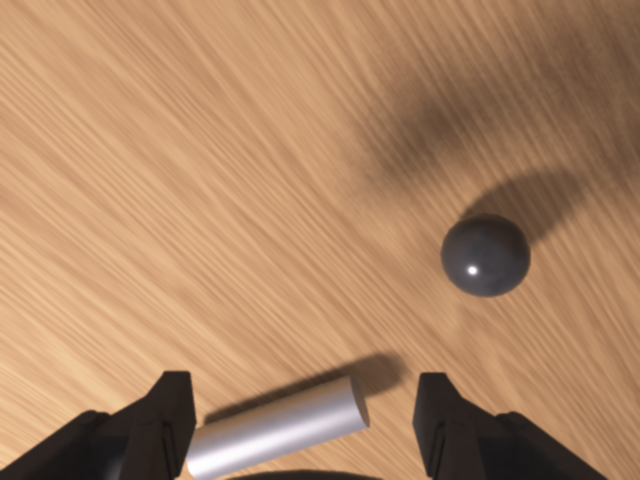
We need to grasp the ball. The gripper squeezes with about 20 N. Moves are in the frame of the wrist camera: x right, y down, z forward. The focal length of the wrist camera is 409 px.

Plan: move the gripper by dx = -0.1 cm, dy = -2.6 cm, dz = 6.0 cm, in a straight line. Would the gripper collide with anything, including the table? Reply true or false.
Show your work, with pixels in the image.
Path of the gripper's tip: (305, 398) to (307, 292)
Height above the table: 8.0 cm to 1.5 cm
Nothing is in the way.
Answer: false

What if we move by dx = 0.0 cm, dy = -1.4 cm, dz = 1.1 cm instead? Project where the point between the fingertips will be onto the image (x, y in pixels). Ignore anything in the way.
(306, 344)

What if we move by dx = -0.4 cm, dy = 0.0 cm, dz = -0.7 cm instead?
(293, 406)

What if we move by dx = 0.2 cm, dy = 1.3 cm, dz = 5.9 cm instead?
(315, 377)

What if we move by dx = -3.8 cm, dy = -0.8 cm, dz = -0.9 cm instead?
(174, 382)

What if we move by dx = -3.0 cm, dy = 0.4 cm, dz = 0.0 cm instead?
(212, 410)

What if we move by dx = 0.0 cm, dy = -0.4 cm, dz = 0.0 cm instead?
(305, 386)

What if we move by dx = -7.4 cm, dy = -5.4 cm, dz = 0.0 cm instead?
(72, 228)
